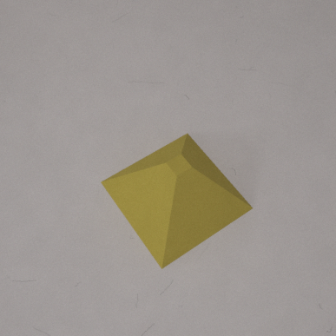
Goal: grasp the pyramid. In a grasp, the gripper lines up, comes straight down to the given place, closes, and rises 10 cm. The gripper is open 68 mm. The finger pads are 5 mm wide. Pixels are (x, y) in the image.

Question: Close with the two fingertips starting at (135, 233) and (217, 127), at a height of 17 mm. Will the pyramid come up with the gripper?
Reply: No
